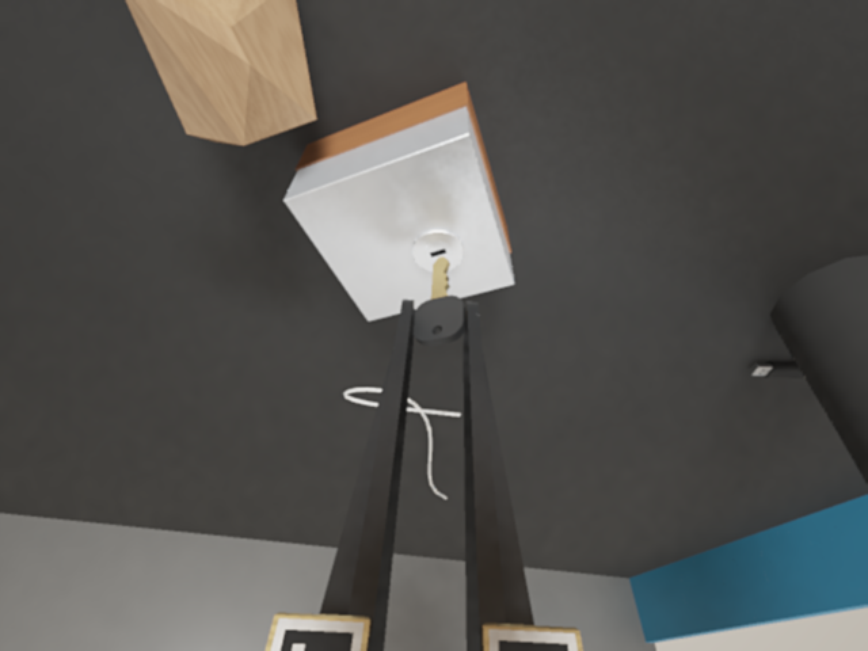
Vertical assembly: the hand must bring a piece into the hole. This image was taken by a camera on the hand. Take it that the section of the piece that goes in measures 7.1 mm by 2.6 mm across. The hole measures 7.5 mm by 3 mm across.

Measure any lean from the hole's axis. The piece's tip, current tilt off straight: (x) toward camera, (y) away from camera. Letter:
x
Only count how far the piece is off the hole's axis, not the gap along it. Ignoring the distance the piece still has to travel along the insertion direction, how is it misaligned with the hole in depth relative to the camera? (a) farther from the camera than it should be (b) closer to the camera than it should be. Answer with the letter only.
b
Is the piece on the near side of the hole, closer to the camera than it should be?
Yes
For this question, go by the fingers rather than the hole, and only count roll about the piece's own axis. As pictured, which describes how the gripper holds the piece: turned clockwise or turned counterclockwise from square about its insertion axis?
It's held turned counterclockwise from square.
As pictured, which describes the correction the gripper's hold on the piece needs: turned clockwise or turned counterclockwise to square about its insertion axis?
It needs to be turned clockwise.
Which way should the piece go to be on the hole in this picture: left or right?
left
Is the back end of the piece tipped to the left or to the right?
left
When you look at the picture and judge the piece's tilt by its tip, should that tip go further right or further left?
The tip should go further left.
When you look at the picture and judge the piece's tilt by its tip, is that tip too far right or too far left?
The tip is too far right.
